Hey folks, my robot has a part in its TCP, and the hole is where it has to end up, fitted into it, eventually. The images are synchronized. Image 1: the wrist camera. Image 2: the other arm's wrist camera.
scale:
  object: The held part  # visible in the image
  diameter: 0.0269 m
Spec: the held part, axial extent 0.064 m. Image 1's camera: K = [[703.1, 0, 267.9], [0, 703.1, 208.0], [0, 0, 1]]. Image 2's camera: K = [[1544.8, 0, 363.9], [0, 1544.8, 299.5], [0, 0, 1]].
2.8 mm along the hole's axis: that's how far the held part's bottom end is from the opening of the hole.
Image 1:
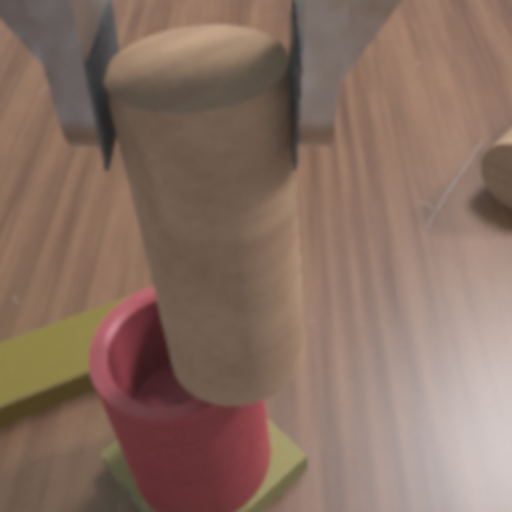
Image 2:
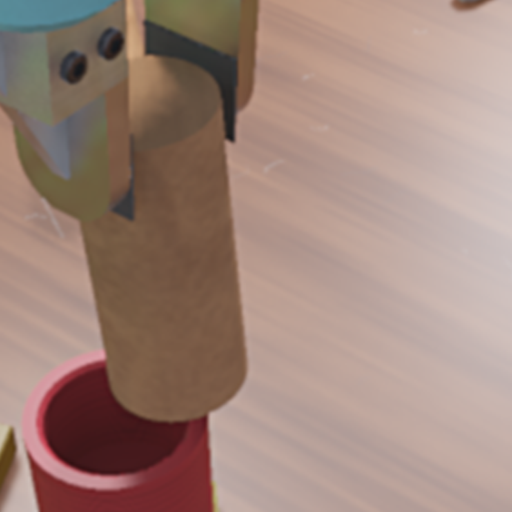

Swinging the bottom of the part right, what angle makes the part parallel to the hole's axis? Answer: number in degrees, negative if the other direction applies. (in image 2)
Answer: -3
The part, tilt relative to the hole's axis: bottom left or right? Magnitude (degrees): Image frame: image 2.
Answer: Right, 3°
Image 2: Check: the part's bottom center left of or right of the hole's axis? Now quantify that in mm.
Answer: Right, 12.9 mm
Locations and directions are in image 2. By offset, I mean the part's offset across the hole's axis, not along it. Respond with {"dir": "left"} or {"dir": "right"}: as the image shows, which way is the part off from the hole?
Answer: {"dir": "right"}
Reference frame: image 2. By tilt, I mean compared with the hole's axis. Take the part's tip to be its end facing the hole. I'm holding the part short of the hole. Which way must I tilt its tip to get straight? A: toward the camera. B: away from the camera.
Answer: B
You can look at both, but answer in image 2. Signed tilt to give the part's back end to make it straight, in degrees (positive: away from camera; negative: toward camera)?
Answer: -3°
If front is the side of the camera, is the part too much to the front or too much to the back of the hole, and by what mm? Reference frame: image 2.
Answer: Too much to the back, 7.3 mm.
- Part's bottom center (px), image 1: (238, 349)
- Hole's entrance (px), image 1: (172, 343)
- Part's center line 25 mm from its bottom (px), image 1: (225, 259)
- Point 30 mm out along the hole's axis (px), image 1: (146, 243)
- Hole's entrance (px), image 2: (115, 415)
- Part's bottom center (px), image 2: (179, 370)
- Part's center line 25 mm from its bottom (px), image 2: (164, 274)
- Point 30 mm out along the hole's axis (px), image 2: (101, 304)
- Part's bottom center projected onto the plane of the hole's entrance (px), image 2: (179, 379)
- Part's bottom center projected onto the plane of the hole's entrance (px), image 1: (239, 357)
